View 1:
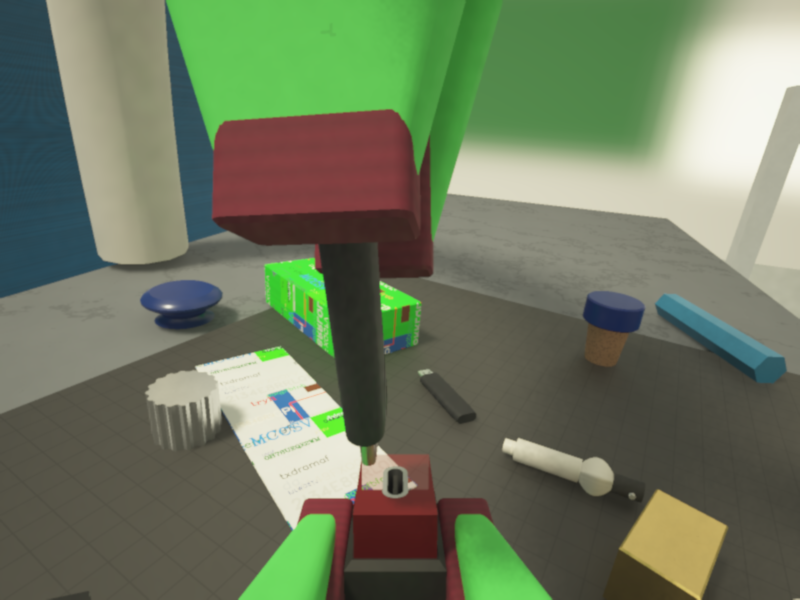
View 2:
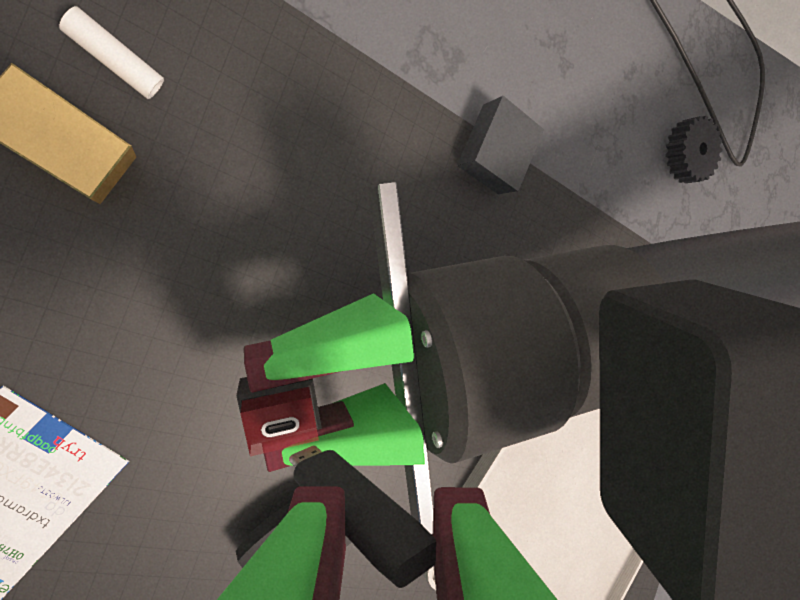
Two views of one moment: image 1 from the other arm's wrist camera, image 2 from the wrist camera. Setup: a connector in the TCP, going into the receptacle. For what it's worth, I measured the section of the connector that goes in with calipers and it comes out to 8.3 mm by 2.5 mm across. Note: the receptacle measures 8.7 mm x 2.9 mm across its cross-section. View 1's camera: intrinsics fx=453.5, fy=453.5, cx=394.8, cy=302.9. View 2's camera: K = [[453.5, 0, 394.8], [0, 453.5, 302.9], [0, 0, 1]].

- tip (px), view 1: [370, 446]
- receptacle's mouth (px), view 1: [395, 481]
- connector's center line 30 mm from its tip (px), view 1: [355, 296]
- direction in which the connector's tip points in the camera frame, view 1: [0.04, 0.84, 0.54]
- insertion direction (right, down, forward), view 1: [0.00, 0.99, 0.17]
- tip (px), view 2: [302, 453]
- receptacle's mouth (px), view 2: [280, 427]
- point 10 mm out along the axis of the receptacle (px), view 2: [280, 445]
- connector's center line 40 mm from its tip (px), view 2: [392, 538]
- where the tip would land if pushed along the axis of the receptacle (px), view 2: [301, 435]
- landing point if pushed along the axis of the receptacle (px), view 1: [371, 497]
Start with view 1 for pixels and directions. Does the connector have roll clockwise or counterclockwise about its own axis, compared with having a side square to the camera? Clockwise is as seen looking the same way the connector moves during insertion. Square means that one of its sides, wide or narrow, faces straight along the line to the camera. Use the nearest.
clockwise
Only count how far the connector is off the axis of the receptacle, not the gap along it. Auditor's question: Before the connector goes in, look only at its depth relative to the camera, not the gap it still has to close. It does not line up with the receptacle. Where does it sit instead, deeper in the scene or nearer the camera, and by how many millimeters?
Nearer the camera, 5.0 mm
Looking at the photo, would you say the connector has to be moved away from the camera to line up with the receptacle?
Yes
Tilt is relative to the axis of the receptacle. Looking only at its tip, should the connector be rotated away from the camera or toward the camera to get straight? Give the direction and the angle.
Toward the camera, 23°
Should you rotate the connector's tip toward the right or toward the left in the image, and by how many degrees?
Toward the left, 3°
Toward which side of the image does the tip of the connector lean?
Right
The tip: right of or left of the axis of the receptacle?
left
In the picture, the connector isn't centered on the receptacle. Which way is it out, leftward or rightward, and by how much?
Leftward, 4.3 mm
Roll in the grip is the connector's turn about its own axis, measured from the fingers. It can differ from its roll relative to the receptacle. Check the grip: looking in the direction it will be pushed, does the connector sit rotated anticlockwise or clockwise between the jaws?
It sits rotated anticlockwise between the jaws.
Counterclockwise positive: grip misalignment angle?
+5°
